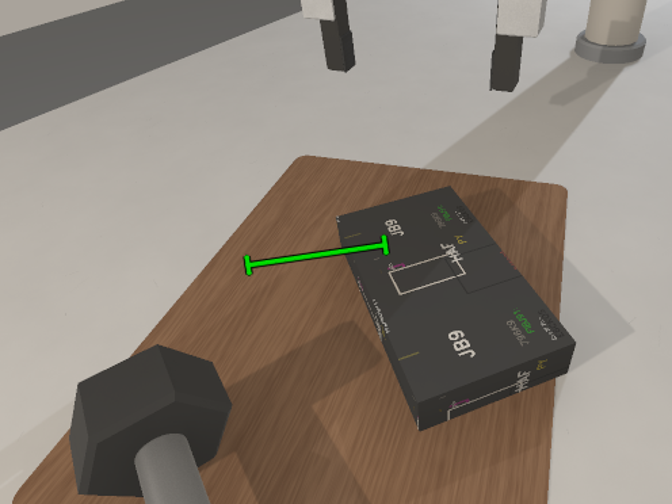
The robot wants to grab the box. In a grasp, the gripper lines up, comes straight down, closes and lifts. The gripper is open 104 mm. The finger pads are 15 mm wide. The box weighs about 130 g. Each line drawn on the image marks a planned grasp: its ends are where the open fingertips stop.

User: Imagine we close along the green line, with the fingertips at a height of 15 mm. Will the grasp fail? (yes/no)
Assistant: yes
